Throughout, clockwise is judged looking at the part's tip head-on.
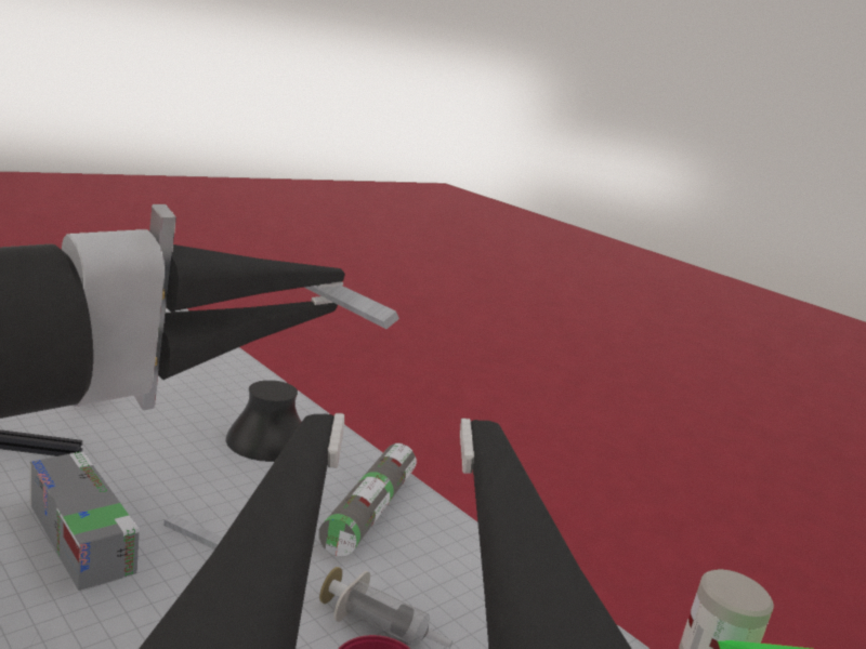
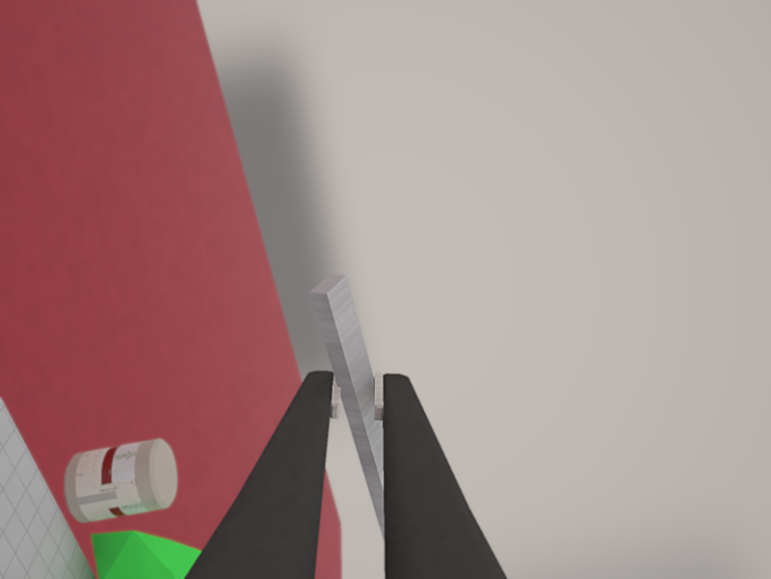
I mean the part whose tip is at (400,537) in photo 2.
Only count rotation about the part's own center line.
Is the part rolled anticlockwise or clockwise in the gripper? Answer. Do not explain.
Anticlockwise
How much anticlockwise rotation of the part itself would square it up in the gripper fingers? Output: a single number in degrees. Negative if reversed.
-30
